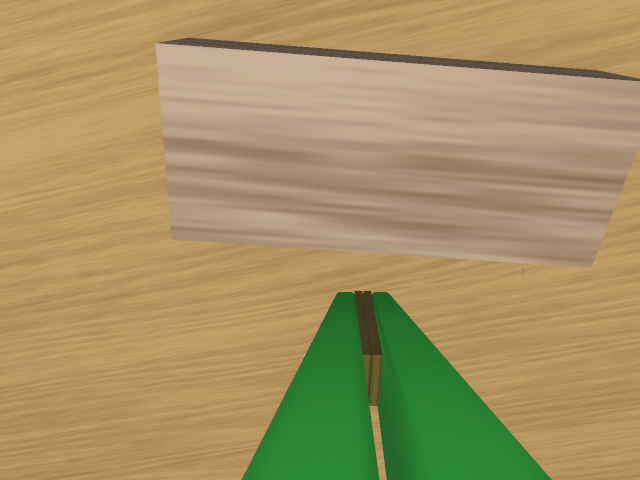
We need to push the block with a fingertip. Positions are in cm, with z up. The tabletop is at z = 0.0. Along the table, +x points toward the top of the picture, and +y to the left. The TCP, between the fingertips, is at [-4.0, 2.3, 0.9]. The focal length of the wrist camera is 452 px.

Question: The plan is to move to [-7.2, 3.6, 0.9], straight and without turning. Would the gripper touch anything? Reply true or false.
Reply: false

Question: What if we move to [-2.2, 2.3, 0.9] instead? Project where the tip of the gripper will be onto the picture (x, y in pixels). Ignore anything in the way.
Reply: [364, 244]

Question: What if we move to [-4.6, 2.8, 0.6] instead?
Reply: [342, 324]
